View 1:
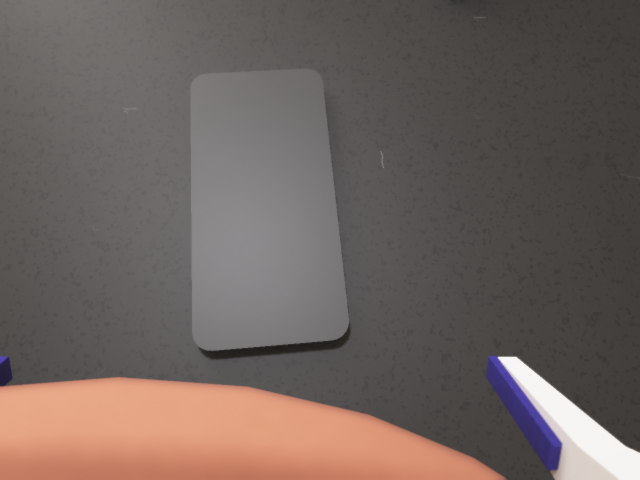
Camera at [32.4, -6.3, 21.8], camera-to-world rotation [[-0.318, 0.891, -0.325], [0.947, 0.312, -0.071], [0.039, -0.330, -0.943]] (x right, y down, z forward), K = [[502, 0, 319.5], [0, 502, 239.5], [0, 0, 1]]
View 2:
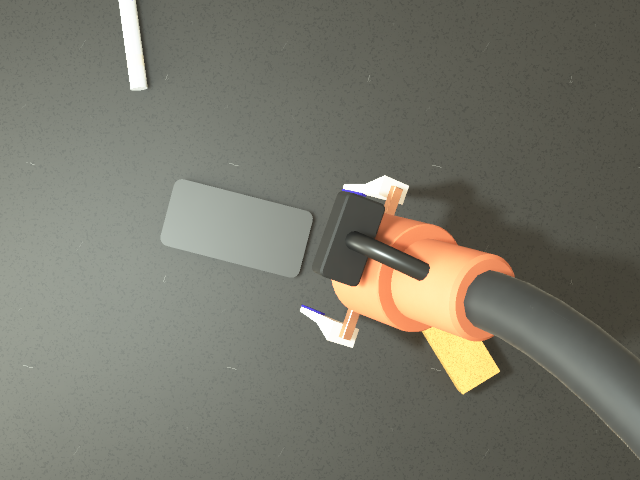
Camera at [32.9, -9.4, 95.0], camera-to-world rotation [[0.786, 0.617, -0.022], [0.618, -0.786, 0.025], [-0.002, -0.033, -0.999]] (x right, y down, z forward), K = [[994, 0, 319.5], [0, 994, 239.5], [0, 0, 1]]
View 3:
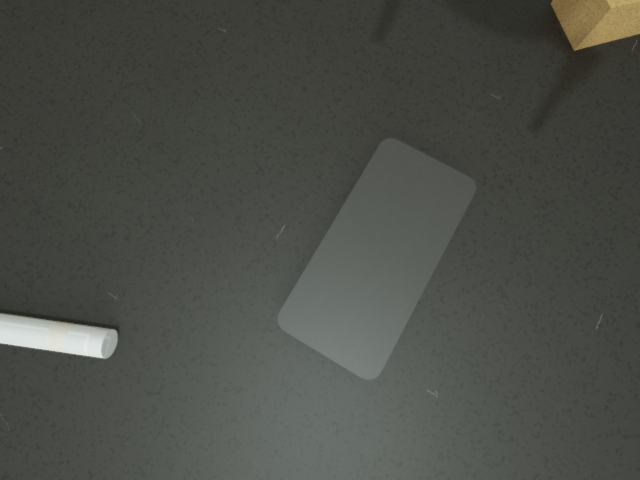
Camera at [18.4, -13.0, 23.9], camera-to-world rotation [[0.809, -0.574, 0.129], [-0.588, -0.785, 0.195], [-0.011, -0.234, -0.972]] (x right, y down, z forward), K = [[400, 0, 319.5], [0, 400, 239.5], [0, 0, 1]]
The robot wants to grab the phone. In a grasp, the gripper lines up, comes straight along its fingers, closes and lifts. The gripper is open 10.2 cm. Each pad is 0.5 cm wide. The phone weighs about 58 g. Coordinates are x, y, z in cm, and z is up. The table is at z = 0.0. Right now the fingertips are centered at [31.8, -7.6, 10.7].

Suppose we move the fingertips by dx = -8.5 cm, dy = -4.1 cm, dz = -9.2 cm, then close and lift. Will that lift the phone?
No.
